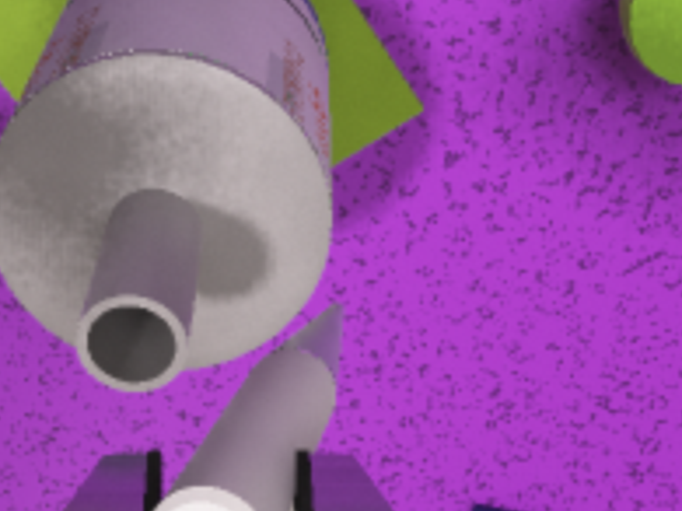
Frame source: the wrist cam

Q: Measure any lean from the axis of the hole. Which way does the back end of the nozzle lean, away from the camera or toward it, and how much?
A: Toward the camera, 15 degrees.
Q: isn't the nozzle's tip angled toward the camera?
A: no
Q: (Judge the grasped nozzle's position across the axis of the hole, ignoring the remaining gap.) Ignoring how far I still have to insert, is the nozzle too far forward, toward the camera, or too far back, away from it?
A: It's too far forward.
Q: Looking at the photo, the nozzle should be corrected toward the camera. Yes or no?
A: No
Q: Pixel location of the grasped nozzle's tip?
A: (337, 309)
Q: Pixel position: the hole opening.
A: (131, 344)
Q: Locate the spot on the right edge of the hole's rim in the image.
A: (176, 349)
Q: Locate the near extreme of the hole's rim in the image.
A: (133, 306)
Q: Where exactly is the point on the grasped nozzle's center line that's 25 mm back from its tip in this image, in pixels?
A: (311, 355)
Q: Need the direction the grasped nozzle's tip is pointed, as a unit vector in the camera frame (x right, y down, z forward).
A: [0.20, -0.29, 0.94]
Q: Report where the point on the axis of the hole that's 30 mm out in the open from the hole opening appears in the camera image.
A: (109, 449)
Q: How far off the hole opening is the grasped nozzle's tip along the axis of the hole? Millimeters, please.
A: 24.3 mm
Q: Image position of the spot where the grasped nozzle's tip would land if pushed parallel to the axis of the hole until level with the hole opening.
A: (335, 232)
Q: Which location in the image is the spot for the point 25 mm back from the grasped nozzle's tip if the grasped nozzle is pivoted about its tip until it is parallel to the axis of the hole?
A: (340, 407)
